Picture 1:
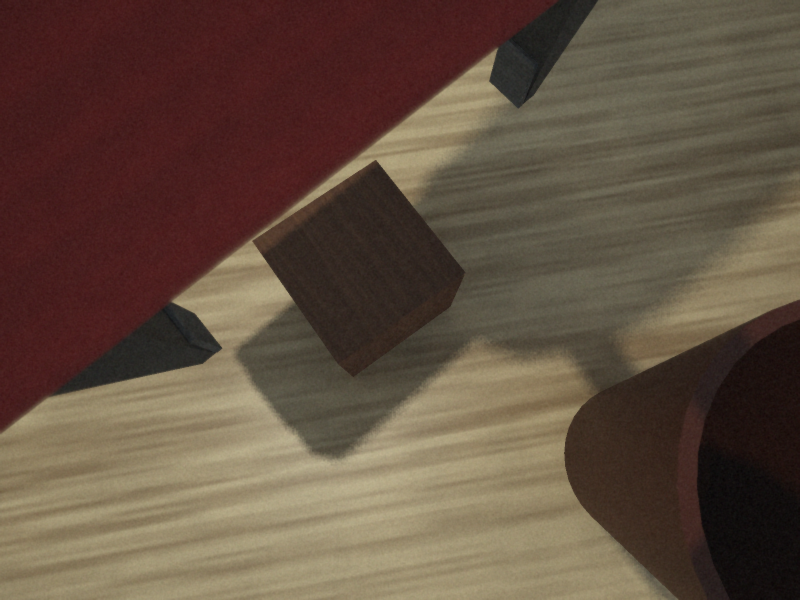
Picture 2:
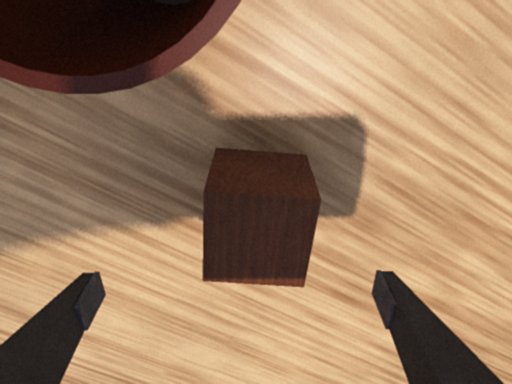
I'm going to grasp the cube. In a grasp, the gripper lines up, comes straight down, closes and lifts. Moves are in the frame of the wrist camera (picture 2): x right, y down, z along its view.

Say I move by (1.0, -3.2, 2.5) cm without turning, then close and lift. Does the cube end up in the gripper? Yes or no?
Yes
